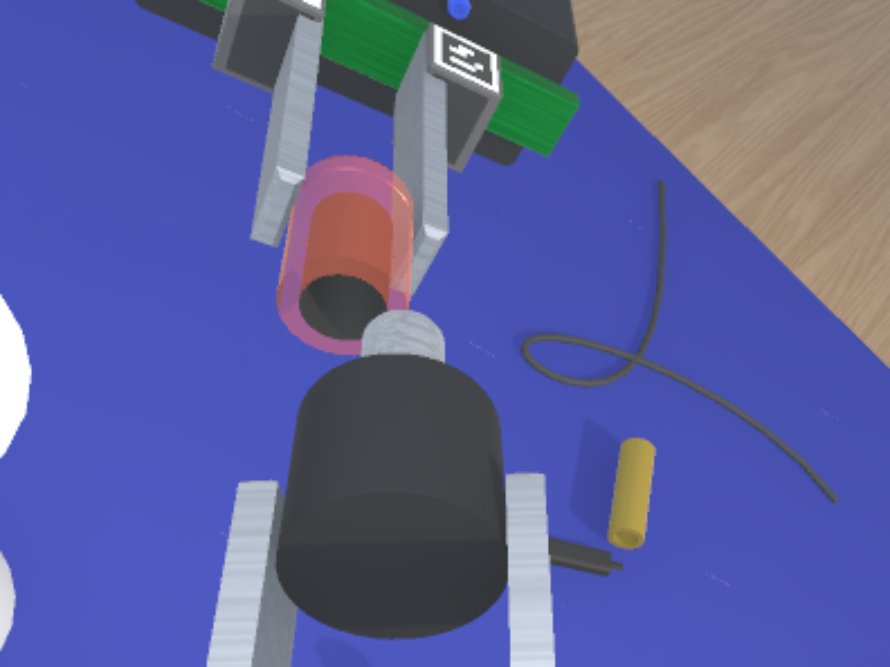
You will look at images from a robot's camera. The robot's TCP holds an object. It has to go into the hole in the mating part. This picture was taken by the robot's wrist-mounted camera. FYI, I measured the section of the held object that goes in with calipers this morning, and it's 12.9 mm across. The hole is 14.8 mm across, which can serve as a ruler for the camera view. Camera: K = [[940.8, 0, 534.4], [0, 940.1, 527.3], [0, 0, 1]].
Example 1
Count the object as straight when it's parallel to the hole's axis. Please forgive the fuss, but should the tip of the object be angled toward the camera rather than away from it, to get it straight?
Yes

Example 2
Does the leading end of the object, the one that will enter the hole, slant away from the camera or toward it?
away

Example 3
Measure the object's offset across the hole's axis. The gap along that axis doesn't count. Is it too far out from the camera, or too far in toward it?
Too far in toward the camera, 6.0 mm.

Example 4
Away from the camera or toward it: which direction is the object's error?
Toward the camera.

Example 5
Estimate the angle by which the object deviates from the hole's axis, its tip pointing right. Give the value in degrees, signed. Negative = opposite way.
0

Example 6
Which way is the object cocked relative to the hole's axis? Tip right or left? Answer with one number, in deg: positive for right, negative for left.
0
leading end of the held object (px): [403, 342]
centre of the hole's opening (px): [343, 308]
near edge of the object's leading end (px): [407, 309]
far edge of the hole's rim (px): [341, 340]
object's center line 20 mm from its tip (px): [400, 426]
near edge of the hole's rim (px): [345, 274]
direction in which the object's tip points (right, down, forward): [-0.07, -0.74, 0.67]
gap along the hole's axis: 12.4 mm
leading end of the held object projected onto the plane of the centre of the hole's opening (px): [406, 289]
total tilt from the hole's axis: 7°
